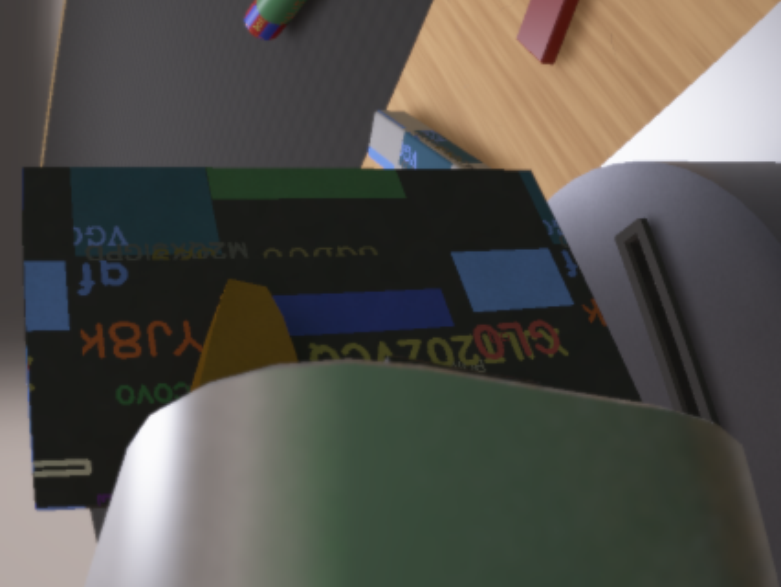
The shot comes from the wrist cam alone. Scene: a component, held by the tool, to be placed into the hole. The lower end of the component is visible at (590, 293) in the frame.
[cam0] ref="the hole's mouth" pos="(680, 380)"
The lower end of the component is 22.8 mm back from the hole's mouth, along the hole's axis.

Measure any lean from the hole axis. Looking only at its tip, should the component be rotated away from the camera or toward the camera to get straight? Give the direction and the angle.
Away from the camera, 6°

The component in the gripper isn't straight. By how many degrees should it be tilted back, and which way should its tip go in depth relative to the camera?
6°, tip away from the camera

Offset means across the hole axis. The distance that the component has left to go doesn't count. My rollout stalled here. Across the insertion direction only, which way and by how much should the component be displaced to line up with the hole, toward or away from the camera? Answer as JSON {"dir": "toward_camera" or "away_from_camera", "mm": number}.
{"dir": "away_from_camera", "mm": 4.7}

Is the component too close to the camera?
Yes.

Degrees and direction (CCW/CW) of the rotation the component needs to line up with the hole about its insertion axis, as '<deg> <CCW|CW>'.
14 CW

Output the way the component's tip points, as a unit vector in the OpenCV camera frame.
[0.95, 0.00, 0.32]

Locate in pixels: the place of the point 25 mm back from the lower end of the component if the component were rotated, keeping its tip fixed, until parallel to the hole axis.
(461, 305)

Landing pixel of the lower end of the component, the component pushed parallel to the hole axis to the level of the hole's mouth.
(686, 282)

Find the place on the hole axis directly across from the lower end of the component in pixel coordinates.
(585, 399)
